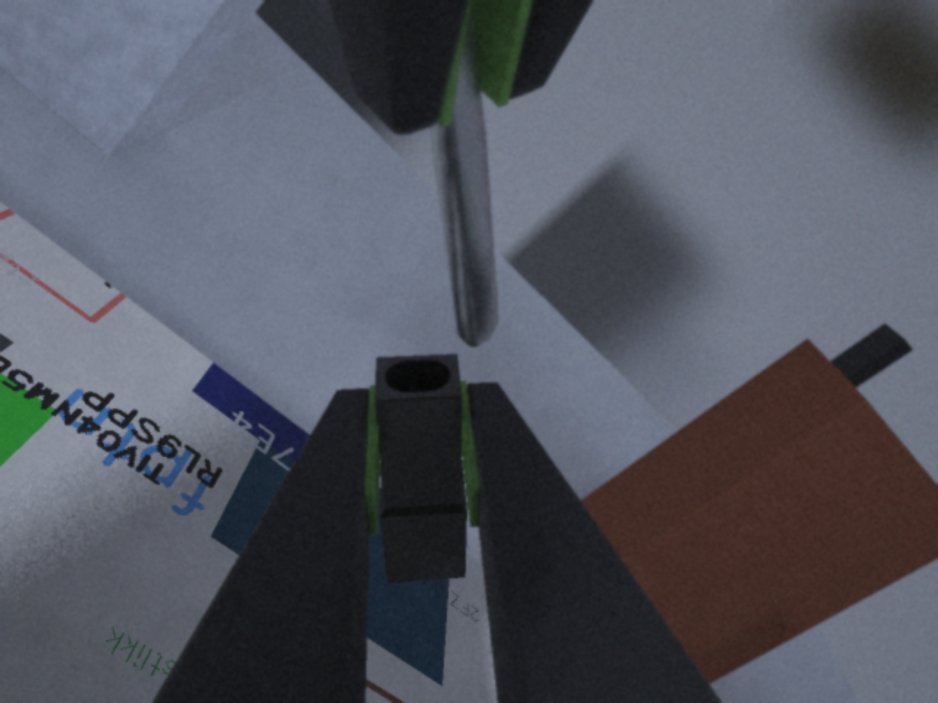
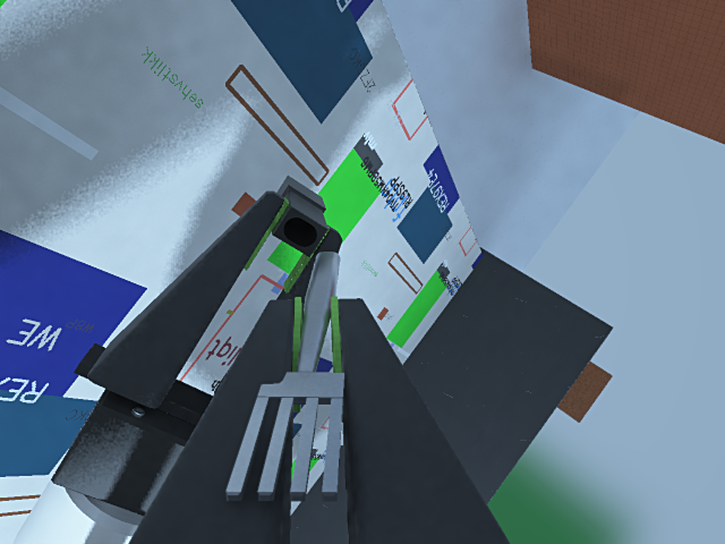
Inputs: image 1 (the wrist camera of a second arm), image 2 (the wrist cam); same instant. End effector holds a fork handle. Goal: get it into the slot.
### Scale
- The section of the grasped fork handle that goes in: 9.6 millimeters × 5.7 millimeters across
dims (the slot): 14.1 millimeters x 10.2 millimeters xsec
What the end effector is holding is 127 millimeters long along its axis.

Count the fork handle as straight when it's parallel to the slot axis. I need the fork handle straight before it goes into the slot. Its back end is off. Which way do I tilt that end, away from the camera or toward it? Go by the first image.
Away from the camera.
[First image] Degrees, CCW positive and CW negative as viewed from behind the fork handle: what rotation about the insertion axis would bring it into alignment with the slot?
-34°
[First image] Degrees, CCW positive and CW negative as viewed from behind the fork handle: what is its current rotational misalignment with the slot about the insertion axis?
34°
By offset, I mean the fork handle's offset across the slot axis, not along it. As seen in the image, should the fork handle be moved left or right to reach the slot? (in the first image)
Left
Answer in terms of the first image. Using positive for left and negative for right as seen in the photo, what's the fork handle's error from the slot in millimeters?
-12.8 mm
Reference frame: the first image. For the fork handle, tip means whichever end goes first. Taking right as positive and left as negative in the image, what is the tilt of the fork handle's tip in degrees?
6°
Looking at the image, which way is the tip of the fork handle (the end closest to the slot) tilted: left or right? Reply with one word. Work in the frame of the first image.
right
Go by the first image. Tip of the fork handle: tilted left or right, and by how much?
Right by 6°
